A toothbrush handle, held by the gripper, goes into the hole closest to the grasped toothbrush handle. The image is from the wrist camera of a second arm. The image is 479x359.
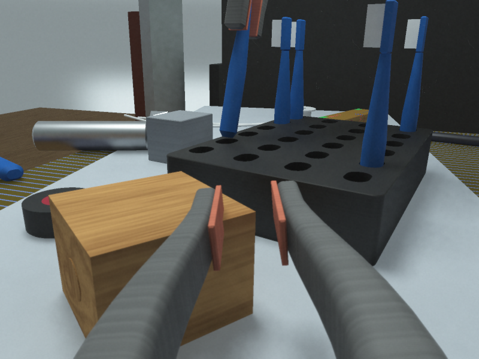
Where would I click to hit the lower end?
[227, 137]
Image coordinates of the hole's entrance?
[226, 141]
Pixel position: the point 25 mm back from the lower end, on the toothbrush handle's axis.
[232, 102]
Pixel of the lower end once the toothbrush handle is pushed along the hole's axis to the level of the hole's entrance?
[227, 139]
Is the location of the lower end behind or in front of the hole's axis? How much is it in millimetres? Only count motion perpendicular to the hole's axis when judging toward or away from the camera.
Can't tell exactly from this view: somewhere between 0.0 mm and 14.0 mm behind. I'd look again from closer, or from another side.
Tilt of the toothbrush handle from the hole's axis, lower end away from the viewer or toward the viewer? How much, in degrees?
13° toward
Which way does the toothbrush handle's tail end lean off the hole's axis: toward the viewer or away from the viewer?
Away
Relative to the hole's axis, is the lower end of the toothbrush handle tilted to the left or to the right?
Left
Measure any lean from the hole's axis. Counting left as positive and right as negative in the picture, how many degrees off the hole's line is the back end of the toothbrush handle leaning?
-8°
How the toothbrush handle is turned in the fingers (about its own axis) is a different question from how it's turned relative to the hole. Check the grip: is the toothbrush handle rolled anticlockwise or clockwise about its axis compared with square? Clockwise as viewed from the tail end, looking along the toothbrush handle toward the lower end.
Anticlockwise
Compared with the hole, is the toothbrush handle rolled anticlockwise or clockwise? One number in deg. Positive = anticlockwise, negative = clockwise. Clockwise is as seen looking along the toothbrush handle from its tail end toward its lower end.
22
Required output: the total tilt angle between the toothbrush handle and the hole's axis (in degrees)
15
